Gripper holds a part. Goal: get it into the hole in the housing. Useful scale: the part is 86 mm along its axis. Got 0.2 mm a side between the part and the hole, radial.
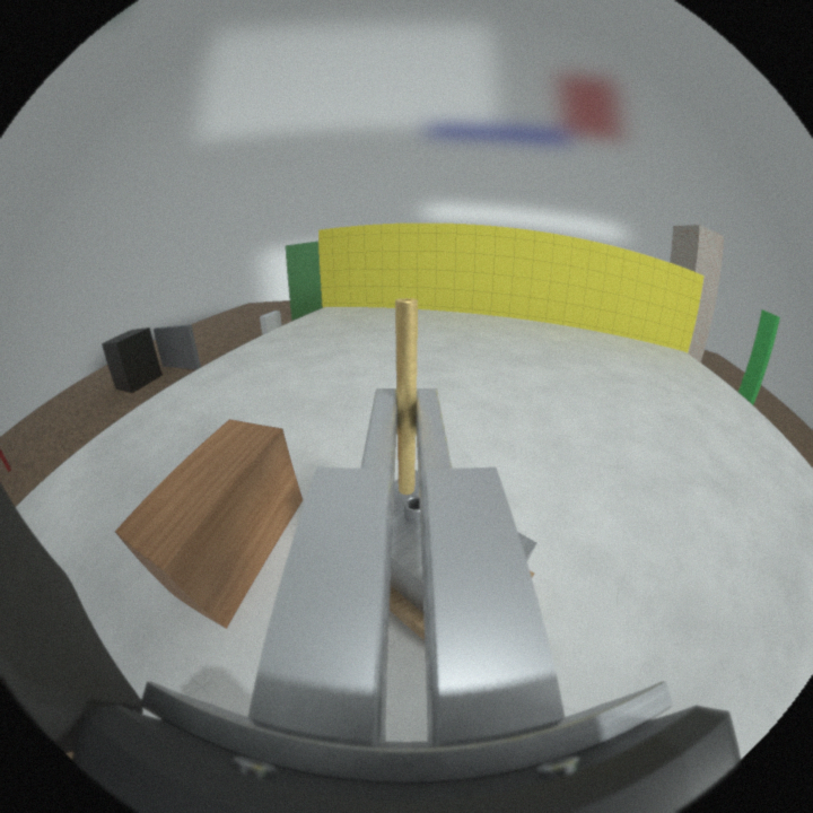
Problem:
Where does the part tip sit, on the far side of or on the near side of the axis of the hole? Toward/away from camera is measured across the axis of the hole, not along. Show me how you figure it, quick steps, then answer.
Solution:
Lower end at (406, 489), hole at (415, 503)
Gap along the axis ≈ 13.9 mm
Pushed straight in, it lands at (406, 508)
Its miss has a component of 4.9 px to the near side
Scale that way ≈ 1.45 px/mm
Offset = 4.9 / 1.45 = 3.4 mm
So: near side
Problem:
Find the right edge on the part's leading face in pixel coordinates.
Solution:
(414, 489)
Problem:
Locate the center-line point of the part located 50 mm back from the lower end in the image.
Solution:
(406, 395)
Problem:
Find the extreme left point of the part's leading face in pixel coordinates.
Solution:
(398, 488)
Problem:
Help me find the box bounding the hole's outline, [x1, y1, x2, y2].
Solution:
[407, 497, 423, 509]
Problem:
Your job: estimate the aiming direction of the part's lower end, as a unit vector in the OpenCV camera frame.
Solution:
[0.00, 0.87, 0.49]
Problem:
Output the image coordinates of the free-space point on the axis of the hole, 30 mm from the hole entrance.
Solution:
(416, 458)
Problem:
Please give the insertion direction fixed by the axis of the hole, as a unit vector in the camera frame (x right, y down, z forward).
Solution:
[0.00, 0.87, 0.49]
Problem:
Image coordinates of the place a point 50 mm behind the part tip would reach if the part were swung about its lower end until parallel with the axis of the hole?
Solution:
(406, 395)
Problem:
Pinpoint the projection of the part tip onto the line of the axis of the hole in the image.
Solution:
(415, 484)
